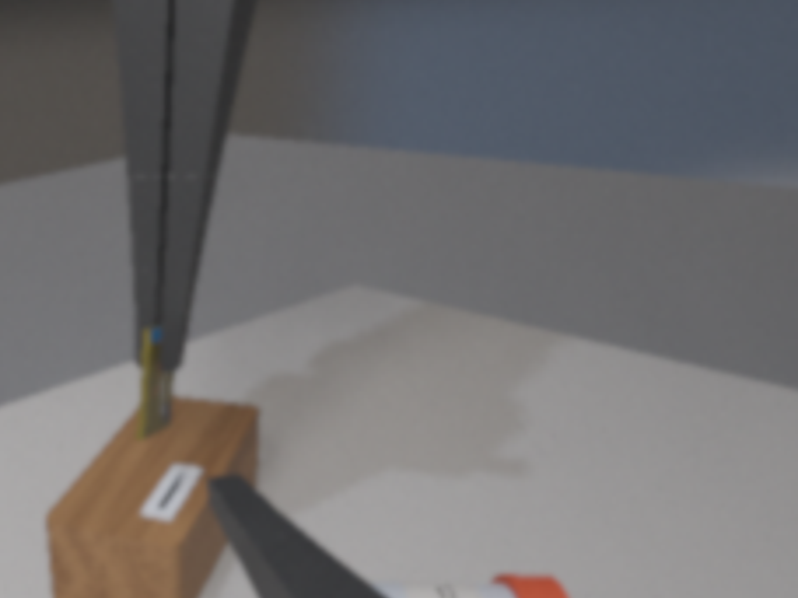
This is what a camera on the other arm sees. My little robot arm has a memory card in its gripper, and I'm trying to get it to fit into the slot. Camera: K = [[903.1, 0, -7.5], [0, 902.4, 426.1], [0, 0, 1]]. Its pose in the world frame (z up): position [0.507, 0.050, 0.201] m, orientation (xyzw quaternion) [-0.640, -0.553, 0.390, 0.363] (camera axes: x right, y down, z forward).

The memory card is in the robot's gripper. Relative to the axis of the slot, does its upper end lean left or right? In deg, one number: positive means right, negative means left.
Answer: 5
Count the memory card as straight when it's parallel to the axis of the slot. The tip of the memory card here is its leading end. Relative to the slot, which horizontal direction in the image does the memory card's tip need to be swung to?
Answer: Right
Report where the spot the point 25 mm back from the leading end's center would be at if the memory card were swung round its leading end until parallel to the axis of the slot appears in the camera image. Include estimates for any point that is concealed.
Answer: (152, 355)
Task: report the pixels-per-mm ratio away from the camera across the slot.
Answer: 1.6
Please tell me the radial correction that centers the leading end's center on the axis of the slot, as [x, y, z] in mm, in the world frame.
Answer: [-1.4, 5.8, 0.0]
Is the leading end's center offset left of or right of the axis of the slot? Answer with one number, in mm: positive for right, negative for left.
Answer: -5
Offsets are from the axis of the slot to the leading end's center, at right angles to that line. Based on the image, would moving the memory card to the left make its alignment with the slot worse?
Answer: Yes
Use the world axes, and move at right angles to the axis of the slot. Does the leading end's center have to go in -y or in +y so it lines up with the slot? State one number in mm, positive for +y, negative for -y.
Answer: 6
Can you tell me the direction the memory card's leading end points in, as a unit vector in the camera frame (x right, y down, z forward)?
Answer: [-0.03, 0.98, 0.21]
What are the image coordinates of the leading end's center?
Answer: (154, 433)
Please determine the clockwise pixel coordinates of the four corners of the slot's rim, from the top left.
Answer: (180, 470), (189, 471), (164, 509), (155, 508)
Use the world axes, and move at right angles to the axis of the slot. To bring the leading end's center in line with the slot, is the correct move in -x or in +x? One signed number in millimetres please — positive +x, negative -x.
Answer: -1
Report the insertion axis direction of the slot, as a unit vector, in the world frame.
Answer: [0.00, 0.00, -1.00]
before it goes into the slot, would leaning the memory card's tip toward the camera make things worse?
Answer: yes
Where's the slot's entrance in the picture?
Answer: (172, 489)
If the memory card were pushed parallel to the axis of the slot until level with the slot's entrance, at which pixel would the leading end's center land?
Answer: (155, 494)
